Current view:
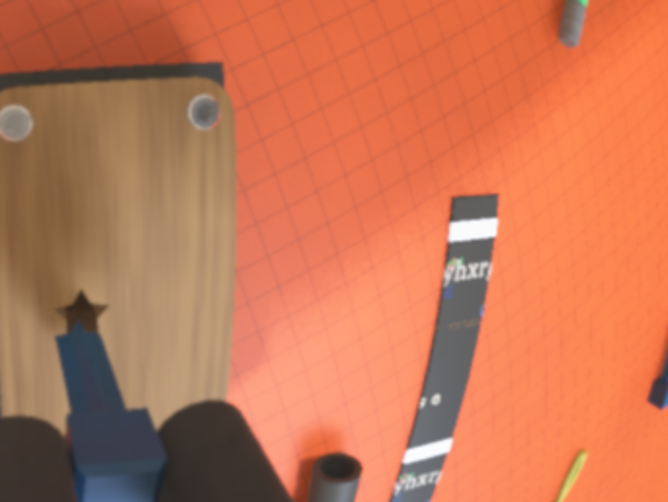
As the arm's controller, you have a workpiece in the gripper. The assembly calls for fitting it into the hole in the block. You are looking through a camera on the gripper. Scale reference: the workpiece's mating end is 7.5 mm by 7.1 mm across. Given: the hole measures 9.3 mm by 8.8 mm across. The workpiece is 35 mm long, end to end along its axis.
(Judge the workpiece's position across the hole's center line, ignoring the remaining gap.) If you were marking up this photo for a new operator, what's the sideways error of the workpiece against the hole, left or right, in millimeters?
Left, 1.4 mm
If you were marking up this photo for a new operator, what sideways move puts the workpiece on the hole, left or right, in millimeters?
Right, 1.4 mm
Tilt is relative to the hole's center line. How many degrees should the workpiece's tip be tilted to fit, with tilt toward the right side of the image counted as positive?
3.9°
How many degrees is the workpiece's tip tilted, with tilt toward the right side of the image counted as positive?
-3.9°
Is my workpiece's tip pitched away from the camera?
No.
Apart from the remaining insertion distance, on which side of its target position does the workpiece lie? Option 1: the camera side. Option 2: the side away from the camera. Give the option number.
2
